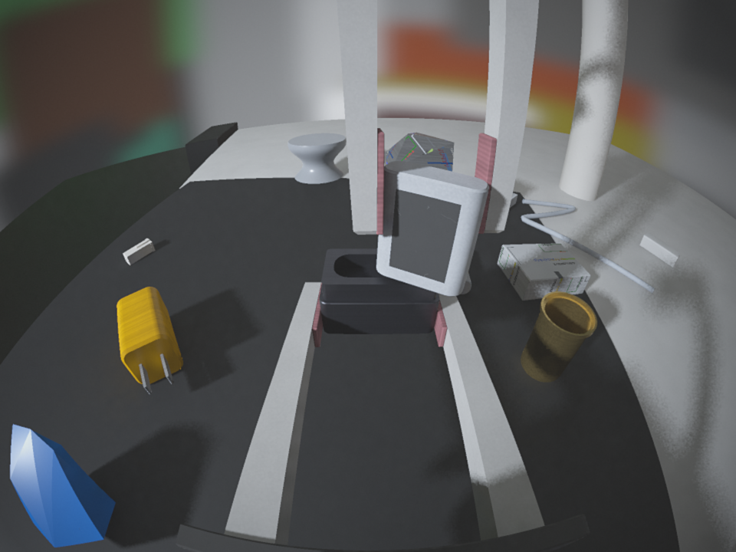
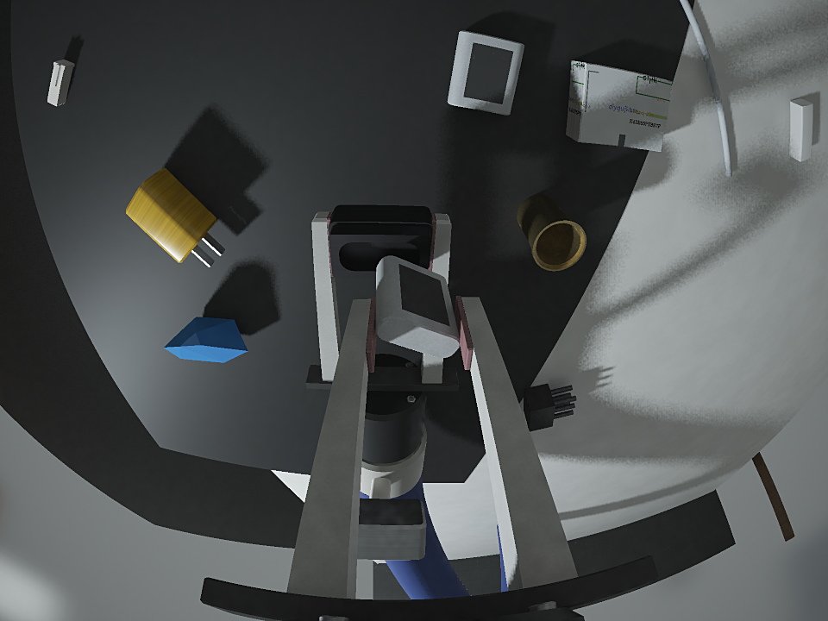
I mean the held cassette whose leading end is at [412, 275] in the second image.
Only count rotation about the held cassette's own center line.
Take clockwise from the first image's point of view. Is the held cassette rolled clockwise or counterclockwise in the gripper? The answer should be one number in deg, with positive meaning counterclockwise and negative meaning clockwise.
-28.6

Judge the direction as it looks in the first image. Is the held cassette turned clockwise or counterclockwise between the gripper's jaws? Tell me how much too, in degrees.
28.6° clockwise

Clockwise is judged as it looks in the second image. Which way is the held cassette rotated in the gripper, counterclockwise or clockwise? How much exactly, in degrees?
28.6° clockwise
